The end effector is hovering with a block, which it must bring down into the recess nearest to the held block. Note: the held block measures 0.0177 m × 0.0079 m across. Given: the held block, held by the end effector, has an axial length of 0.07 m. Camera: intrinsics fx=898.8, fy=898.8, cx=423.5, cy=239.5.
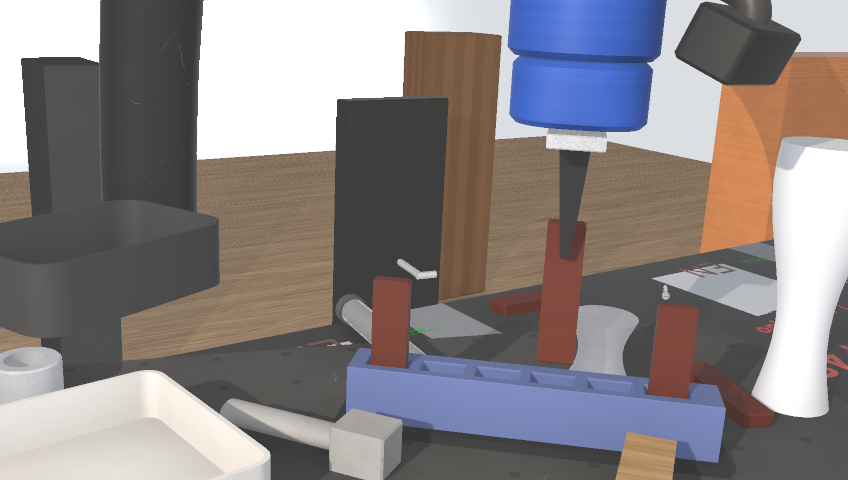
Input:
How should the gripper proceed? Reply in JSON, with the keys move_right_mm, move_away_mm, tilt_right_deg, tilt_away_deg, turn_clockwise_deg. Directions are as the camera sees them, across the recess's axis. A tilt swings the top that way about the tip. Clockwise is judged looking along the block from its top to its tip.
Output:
{"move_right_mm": 0.1, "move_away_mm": 0.1, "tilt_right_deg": 0, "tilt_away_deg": 0, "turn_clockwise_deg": 0}

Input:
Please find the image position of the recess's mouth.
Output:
x=553, y=379

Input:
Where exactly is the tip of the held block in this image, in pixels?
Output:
x=554, y=360

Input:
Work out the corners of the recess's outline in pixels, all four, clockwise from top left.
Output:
x=532, y=372, x=575, y=377, x=575, y=386, x=531, y=381

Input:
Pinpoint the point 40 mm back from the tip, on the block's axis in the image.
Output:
x=561, y=282

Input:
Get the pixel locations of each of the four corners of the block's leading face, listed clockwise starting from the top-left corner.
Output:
x=538, y=356, x=571, y=360, x=571, y=365, x=538, y=361

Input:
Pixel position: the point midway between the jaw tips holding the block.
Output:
x=564, y=253

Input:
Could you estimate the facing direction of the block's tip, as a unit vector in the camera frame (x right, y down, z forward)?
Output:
[-0.04, 0.96, 0.27]

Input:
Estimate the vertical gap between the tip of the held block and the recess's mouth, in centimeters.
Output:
0.96 cm

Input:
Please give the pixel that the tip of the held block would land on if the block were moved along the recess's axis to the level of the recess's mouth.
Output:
x=553, y=379

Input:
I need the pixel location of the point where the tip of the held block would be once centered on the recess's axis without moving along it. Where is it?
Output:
x=555, y=360

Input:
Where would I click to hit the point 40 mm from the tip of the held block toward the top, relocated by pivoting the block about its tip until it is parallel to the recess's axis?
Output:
x=561, y=282
